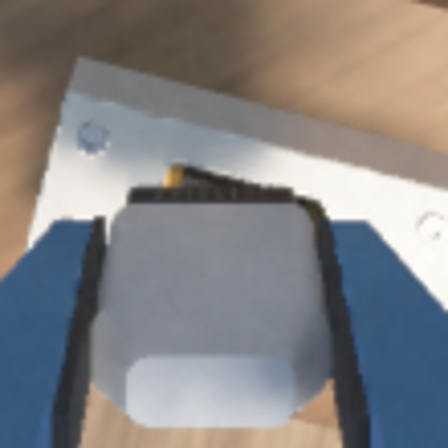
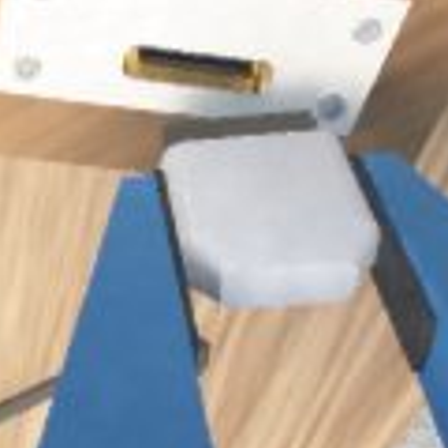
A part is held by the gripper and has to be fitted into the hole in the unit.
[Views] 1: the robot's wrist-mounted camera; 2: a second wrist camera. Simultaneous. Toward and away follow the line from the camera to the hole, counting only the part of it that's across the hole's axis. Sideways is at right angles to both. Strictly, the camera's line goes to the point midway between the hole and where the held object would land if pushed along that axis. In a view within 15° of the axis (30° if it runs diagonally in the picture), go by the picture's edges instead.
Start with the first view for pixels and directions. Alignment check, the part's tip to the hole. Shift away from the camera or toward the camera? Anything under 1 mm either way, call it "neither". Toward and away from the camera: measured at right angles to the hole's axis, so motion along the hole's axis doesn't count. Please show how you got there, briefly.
The first view: leading end at (211, 203), hole at (244, 200)
The second view: leading end at (236, 128), hole at (197, 70)
Let g be the gap along the axis, d the offset away from the first view's camera, and s the offset to the right in the first view
s ≈ -4.7 mm
In the first view it looks 0.2 mm out along the axis: 0.48 g + 0.88 d + 0.03 s = 0.2
In the second view it looks 10.8 mm out along the axis: 0.54 g - 0.82 d - 0.2 s = 10.8
Solving: g = 10.3 mm, d = -5.2 mm
Answer: away
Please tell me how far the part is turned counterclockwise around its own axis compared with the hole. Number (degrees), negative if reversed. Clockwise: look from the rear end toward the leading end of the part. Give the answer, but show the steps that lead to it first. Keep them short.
Across its leading end, its midline runs from (126, 203) to (297, 203)
Matched to the hole, that would run from (129, 182) to (294, 225)
So it's rolled about 15° counterclockwise
Answer: 15
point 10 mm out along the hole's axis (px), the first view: (246, 238)
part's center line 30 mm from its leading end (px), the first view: (211, 351)
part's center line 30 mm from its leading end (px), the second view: (277, 254)
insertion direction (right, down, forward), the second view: [0.01, -0.66, 0.75]
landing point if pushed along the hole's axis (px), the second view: (225, 93)
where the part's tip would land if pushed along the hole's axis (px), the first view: (211, 166)
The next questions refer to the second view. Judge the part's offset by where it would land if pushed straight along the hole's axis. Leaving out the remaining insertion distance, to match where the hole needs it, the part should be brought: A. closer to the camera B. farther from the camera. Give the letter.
A
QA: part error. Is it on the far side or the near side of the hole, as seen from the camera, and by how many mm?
Far side, 6.2 mm
